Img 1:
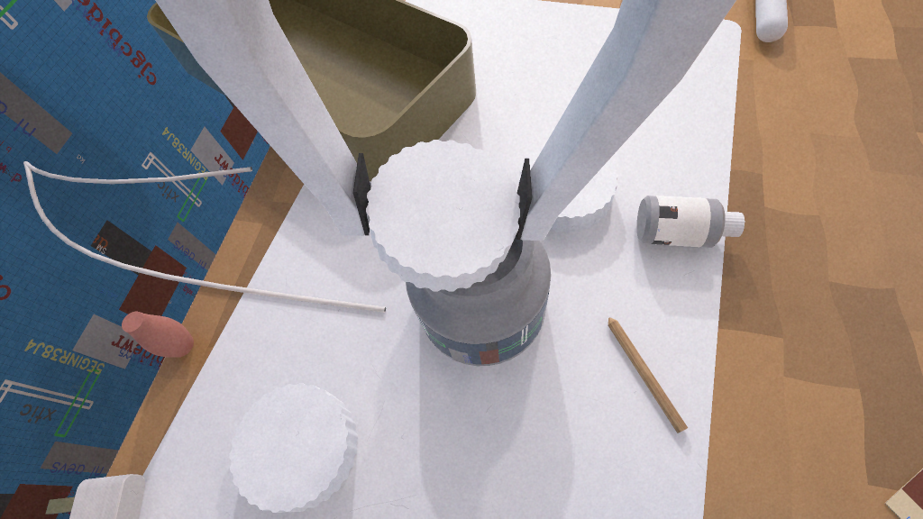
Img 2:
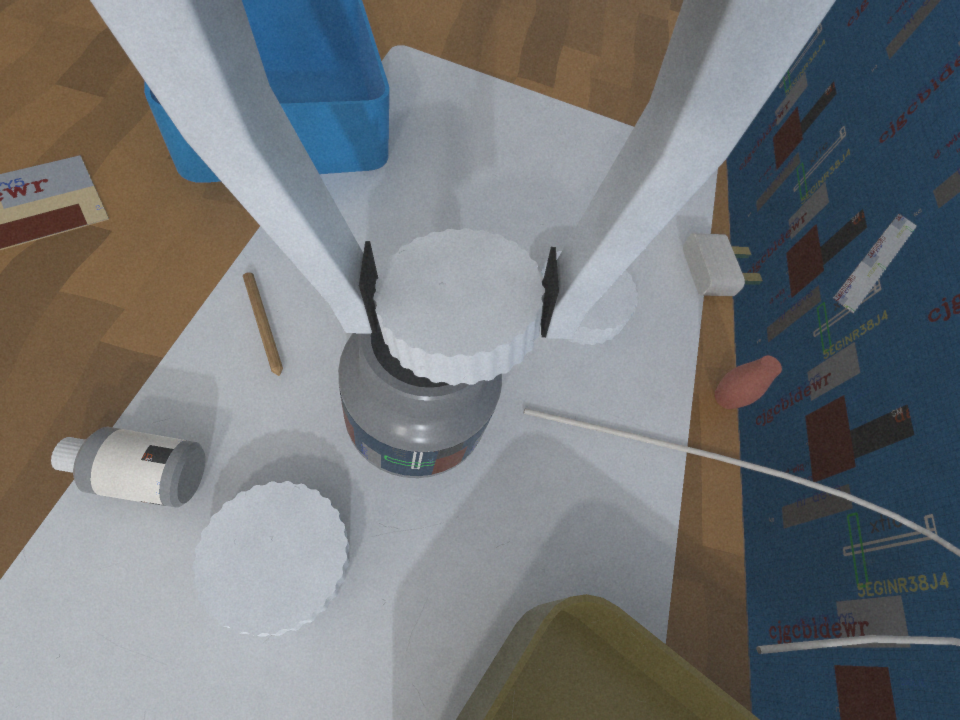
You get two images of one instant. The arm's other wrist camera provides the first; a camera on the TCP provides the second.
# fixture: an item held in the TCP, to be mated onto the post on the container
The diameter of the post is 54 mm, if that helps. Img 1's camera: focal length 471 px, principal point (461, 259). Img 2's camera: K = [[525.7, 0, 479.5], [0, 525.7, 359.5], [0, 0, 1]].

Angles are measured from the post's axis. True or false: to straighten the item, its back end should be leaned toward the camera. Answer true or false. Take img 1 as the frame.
false

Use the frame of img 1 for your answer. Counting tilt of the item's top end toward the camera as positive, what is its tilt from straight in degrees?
8°

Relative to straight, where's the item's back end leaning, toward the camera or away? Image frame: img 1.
It's leaning toward the camera.

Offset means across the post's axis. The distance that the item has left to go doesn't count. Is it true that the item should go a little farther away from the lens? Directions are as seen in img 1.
No

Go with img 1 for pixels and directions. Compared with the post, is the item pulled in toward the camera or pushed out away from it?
Pushed out

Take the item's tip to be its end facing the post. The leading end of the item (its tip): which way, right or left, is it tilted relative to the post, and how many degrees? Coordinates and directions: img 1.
Left, 9°

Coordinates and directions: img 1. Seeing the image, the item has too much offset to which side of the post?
The left

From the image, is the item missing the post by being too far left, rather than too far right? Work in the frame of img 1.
Yes

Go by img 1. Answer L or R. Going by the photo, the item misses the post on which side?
L
